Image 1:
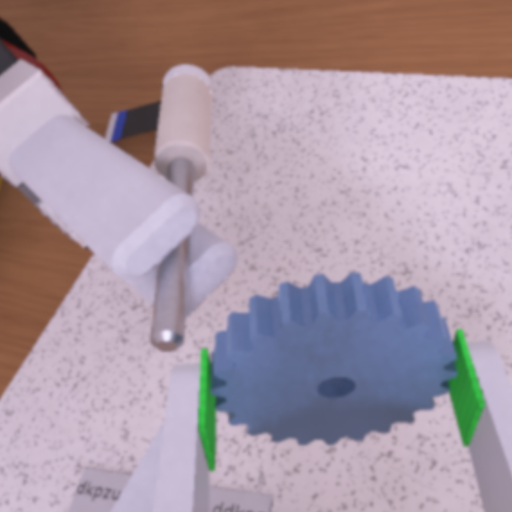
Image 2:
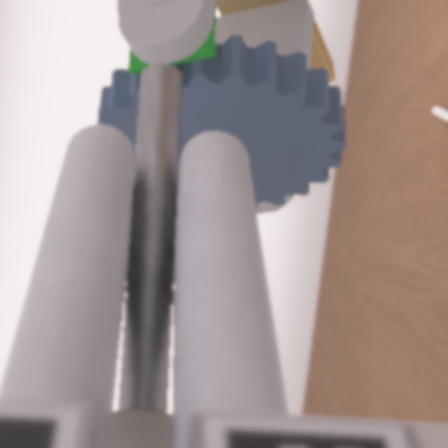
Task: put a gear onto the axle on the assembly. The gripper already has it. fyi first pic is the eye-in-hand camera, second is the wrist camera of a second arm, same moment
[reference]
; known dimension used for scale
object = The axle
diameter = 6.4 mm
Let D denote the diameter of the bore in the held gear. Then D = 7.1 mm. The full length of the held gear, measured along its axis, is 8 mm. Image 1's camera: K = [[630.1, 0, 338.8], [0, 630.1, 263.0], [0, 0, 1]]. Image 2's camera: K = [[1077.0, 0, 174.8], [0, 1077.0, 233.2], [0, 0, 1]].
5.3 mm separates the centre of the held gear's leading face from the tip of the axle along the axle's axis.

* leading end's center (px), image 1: (331, 350)
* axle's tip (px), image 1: (166, 346)
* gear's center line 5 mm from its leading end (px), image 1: (334, 373)
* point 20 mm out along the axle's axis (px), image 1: (158, 442)
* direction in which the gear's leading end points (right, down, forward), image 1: [-0.12, -0.73, 0.67]
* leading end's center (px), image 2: (219, 150)
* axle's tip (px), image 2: (162, 70)
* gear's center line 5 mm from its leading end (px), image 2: (220, 127)
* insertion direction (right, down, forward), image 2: [-0.04, 0.88, -0.48]
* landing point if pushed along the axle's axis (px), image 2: (219, 175)
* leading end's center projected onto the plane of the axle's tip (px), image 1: (328, 328)

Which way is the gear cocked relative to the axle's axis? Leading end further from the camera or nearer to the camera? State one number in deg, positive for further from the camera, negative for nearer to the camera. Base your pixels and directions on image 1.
0

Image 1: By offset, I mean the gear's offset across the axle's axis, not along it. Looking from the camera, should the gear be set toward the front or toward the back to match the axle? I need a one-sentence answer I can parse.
It should be set toward the back.

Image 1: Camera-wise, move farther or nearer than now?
Farther
